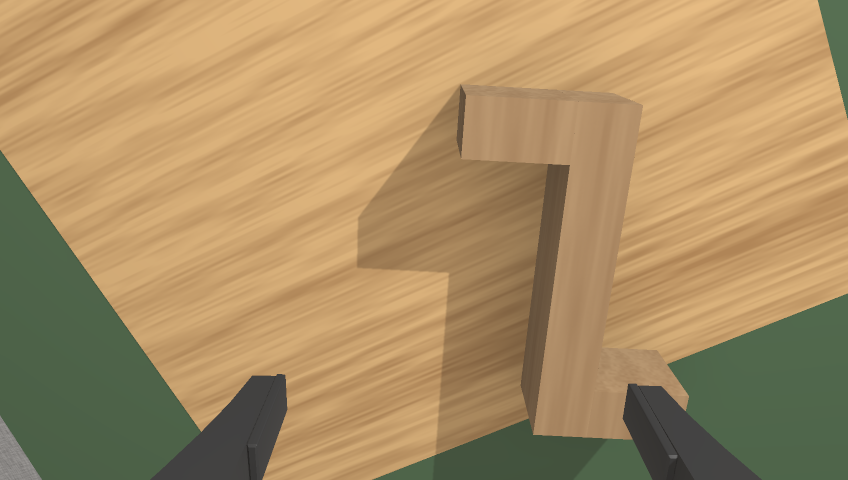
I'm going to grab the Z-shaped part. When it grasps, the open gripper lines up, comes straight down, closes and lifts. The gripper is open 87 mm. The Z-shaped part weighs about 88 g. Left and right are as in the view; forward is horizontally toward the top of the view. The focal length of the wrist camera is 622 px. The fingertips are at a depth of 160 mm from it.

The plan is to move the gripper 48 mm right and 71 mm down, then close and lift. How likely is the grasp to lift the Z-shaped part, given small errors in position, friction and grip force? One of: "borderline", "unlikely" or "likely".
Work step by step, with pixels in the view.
Open fingertips: (460, 283) and (699, 289)
Their height above the table: 30 mm
Way in: clear.
The fingers overlap it by 4 mm from their tips.
Width at the pads: 20 mm
Once gripped, the pads press on it head-on.
Weight: about 88 g
Center of mass: (572, 267), 2 mm horizontally from the middle of where it's gripped
The pads can hold that.
Answer: likely

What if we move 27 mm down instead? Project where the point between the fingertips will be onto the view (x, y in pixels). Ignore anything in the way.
(452, 344)

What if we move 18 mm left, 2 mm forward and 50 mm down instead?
(394, 303)
